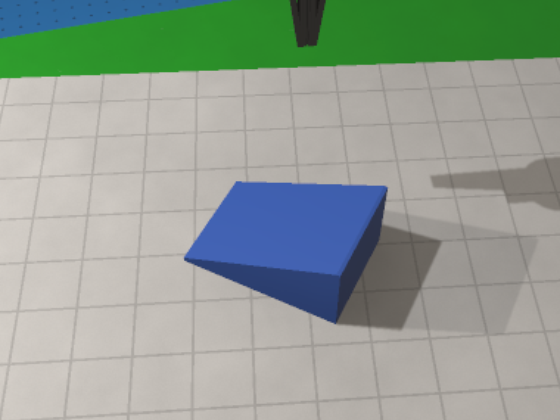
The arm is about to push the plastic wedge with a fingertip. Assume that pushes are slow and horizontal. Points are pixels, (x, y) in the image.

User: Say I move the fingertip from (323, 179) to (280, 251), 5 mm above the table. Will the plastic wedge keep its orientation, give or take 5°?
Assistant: No
